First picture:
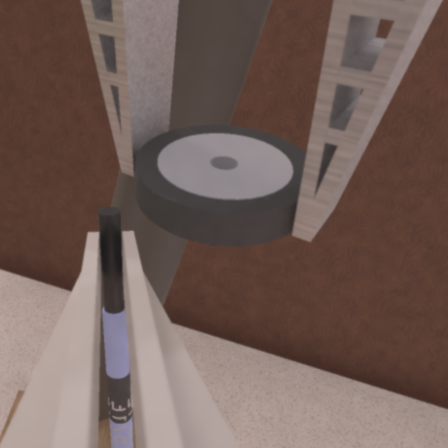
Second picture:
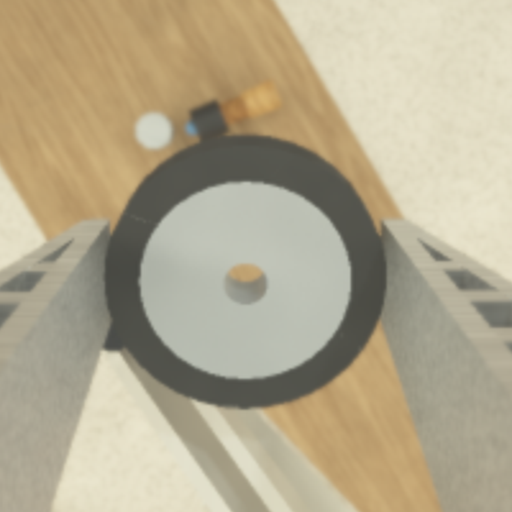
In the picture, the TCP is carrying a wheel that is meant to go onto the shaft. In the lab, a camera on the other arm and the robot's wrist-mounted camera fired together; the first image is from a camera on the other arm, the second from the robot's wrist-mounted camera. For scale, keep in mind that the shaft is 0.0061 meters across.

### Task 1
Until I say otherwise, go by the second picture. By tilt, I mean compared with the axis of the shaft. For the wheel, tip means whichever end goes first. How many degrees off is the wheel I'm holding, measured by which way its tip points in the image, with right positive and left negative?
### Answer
-8°

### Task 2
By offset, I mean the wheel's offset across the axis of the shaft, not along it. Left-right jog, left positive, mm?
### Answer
25.4 mm

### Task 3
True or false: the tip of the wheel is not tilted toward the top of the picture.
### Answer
False

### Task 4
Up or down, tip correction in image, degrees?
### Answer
Down 9°

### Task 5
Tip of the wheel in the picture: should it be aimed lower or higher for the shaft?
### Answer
lower

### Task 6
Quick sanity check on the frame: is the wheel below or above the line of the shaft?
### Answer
Above

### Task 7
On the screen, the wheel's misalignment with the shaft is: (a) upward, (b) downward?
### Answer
(a) upward

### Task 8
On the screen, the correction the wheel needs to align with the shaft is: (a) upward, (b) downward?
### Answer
(b) downward
